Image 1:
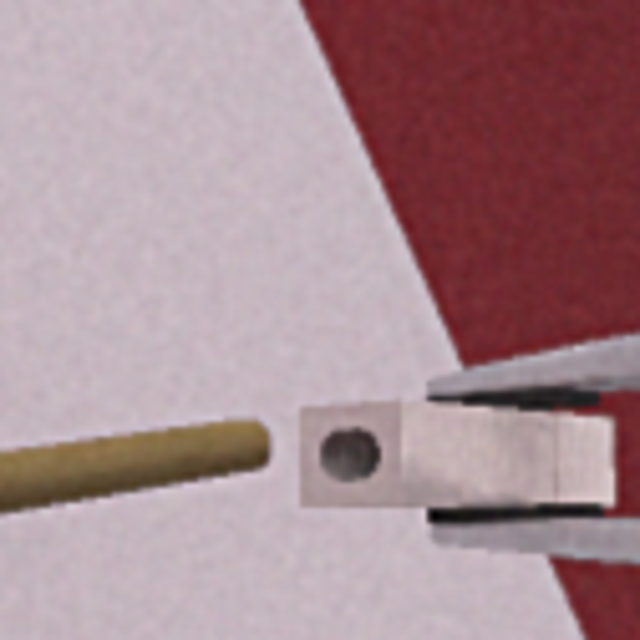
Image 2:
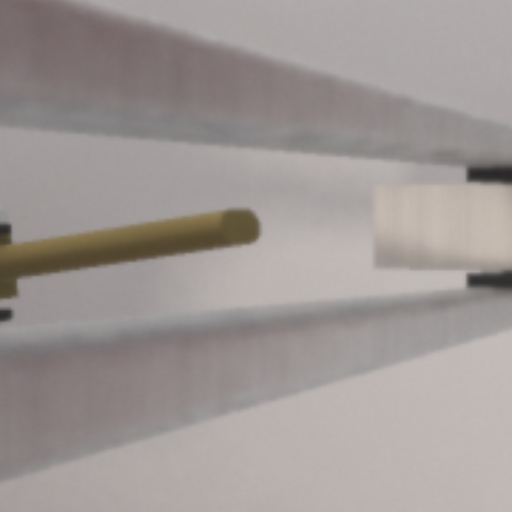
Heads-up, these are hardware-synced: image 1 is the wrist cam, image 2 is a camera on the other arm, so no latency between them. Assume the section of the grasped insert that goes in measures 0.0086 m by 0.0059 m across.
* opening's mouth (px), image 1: (349, 454)
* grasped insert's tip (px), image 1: (242, 445)
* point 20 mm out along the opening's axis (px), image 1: (251, 450)
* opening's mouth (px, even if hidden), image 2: (404, 227)
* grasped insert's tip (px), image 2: (241, 226)
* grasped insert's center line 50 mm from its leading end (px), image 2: (11, 262)
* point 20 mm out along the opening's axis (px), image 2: (299, 227)
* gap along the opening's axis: 27 mm
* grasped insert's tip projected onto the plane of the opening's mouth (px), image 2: (387, 226)
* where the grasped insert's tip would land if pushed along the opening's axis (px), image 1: (380, 452)

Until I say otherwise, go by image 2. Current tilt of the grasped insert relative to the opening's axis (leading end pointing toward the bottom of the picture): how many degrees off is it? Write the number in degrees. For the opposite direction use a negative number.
-7

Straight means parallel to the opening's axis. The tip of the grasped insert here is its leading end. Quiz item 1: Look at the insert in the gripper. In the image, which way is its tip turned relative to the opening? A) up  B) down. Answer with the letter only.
A

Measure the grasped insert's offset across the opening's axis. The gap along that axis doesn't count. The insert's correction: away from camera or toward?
Away from the camera.
